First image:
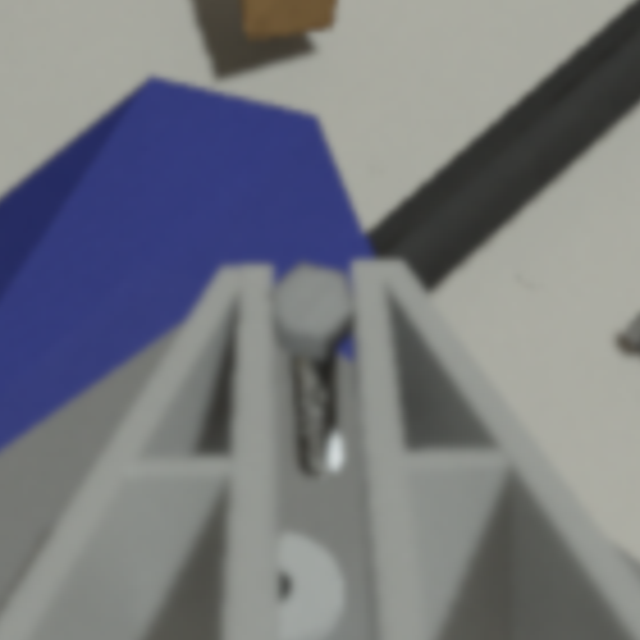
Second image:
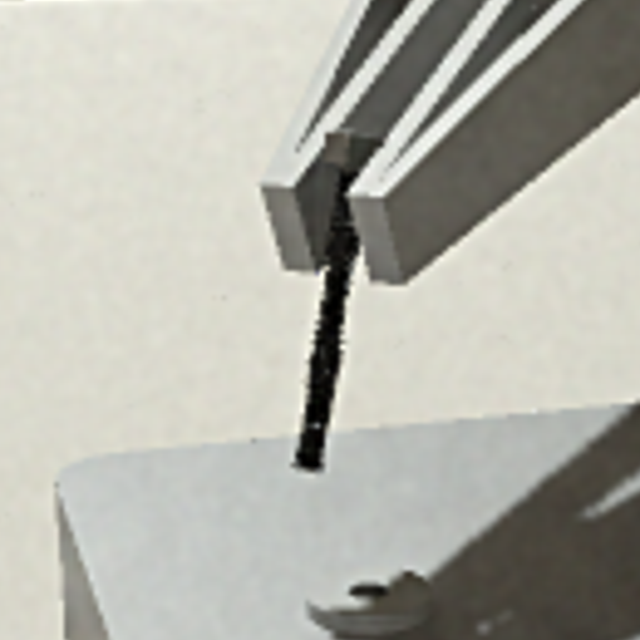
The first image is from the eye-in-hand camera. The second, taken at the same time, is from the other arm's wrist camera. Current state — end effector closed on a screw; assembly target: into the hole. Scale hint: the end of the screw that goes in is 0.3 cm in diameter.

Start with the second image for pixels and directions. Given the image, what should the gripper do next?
Tilt the screw's rear end 10° left and 19° to the near side, pivoting on its tip. Shift the screw 4.5 mm right. Then slide it straight in.
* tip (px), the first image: (317, 460)
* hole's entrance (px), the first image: (269, 586)
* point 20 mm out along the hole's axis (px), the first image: (254, 390)
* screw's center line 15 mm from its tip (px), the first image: (314, 376)
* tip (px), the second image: (307, 471)
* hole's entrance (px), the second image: (368, 590)
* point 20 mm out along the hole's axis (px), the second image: (363, 349)
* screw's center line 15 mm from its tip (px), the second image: (337, 280)
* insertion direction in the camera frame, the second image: [0.00, 0.94, 0.34]
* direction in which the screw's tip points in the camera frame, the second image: [-0.16, 0.99, 0.01]
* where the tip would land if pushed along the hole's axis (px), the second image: (311, 593)
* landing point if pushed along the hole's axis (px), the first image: (322, 556)
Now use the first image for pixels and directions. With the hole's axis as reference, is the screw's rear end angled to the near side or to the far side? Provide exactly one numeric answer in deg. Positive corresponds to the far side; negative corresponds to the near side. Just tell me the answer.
-21
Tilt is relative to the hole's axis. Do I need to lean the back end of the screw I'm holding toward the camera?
No.
